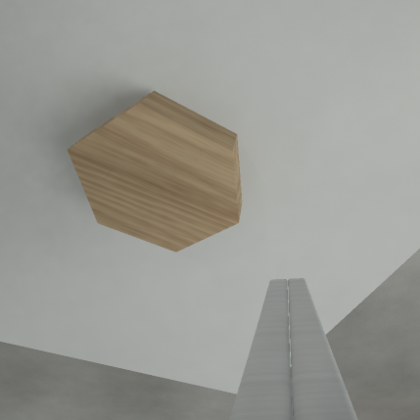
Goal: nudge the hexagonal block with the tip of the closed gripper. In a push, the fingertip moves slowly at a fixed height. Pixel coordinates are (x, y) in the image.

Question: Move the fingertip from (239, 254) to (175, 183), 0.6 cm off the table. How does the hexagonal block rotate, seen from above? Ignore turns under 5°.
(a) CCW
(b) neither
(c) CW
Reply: b
